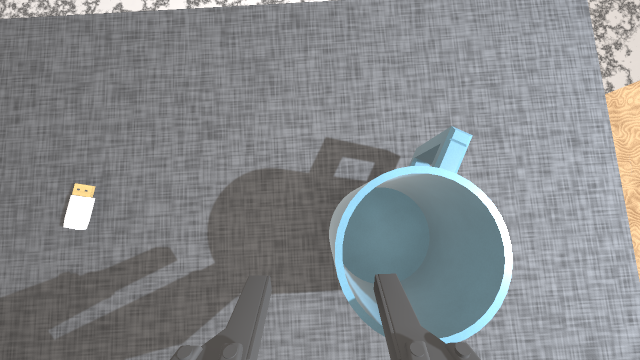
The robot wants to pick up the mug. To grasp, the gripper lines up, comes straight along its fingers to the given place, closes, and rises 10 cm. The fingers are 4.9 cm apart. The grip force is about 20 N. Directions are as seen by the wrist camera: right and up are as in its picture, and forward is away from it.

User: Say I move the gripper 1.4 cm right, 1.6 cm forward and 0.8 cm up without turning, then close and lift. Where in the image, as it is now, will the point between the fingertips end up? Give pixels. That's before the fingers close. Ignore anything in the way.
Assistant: [347, 254]

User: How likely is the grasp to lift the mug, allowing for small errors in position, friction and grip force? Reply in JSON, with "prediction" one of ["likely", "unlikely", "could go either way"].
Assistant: {"prediction": "likely"}
